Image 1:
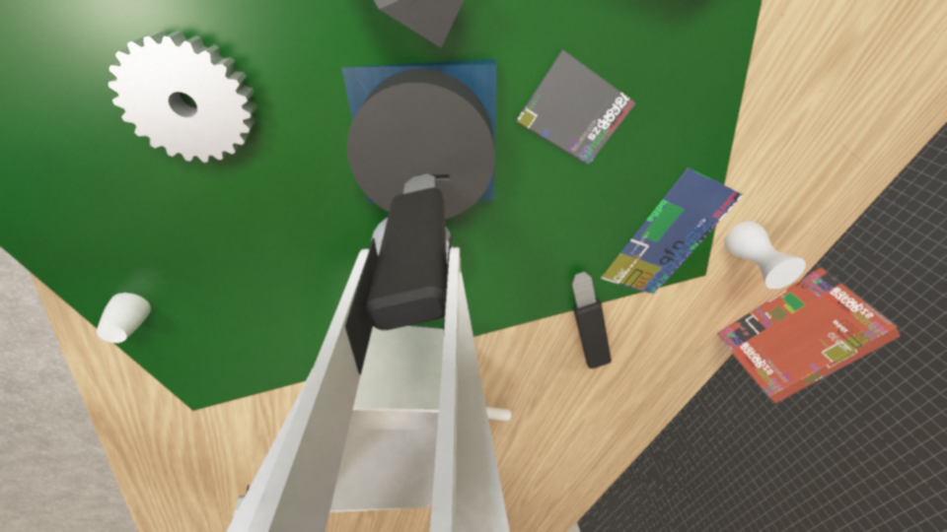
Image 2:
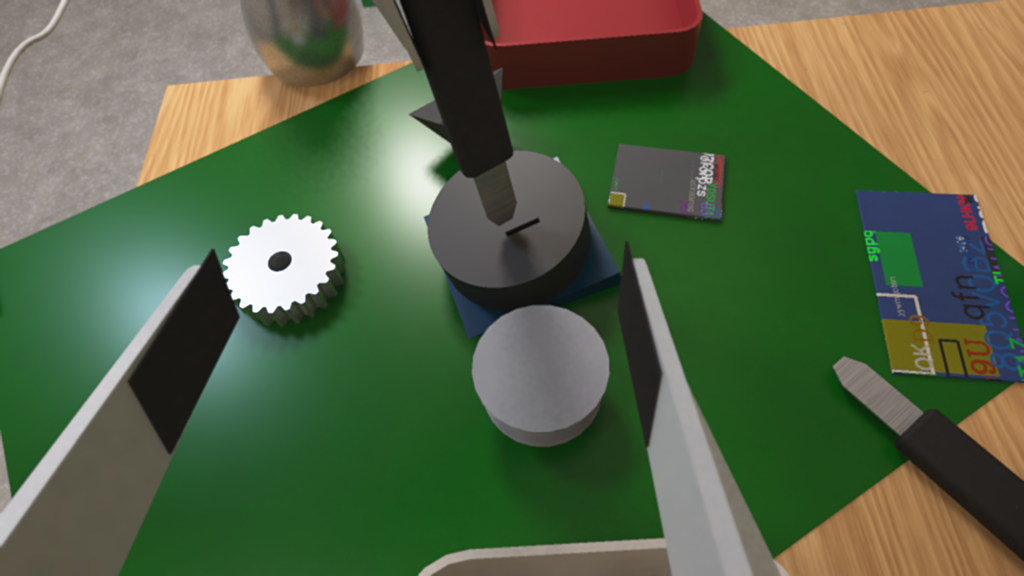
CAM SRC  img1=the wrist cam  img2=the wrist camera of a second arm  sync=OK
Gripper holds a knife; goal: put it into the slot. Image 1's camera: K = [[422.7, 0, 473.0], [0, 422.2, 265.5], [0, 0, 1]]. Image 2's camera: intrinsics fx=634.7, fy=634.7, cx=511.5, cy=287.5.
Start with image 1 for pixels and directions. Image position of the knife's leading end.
(420, 175)
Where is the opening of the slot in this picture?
(433, 177)
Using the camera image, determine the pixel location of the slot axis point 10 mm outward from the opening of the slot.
(432, 186)
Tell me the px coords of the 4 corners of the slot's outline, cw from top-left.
(418, 175), (449, 175), (449, 179), (418, 179)
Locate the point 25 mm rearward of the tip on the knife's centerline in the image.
(419, 193)
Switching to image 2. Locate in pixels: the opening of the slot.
(522, 227)
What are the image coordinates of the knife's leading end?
(505, 222)
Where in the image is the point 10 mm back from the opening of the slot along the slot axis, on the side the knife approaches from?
(518, 215)
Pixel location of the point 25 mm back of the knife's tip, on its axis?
(493, 182)
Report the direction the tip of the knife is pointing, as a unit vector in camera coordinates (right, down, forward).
[0.20, 0.58, 0.79]
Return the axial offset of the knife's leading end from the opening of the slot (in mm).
4.5
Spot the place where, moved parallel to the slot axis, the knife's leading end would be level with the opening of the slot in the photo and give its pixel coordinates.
(507, 227)
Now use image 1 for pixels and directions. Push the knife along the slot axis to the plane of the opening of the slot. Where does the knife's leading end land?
(421, 172)
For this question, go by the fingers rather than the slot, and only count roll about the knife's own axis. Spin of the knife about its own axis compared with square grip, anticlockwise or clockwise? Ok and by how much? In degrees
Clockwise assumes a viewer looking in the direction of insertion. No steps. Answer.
11° anticlockwise
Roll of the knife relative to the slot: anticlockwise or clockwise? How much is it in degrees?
11° anticlockwise
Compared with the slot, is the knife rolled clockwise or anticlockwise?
Anticlockwise
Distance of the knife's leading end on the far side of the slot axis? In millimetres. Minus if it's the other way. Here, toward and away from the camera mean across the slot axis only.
-1.6
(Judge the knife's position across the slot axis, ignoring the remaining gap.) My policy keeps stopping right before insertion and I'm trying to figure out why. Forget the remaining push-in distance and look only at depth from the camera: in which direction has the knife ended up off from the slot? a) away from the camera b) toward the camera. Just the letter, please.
b
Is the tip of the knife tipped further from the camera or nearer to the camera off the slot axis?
Further
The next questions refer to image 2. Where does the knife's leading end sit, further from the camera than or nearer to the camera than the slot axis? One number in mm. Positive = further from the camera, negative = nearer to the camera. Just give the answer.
+2.9
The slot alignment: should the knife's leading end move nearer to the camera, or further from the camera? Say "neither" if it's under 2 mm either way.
Nearer
